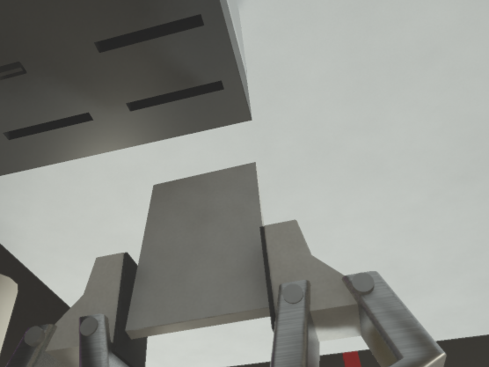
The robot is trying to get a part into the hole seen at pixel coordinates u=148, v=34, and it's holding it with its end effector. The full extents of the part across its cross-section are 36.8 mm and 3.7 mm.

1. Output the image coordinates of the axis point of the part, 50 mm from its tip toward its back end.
(199, 295)

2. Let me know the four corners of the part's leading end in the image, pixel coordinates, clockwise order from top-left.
(153, 184), (255, 161), (258, 169), (157, 192)

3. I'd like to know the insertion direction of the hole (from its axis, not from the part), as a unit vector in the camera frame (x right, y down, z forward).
[-0.03, -0.74, 0.68]

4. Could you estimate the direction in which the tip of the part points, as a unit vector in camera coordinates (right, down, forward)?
[0.01, -0.60, 0.80]

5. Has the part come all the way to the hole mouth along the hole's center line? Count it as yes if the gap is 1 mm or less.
No

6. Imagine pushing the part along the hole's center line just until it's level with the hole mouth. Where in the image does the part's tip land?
(203, 120)

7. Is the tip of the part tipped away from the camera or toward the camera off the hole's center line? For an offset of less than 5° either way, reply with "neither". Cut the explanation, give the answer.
Away

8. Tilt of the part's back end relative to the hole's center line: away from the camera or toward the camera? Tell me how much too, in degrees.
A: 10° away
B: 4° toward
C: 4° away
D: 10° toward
D

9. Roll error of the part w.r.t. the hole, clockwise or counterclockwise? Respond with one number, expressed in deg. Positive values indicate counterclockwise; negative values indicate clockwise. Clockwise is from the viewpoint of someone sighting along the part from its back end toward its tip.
+1

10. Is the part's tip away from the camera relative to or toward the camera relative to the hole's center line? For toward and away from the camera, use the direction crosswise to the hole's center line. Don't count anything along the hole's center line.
Away

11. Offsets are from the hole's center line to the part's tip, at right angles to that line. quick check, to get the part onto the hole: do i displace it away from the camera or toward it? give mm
toward the camera, 35.6 mm
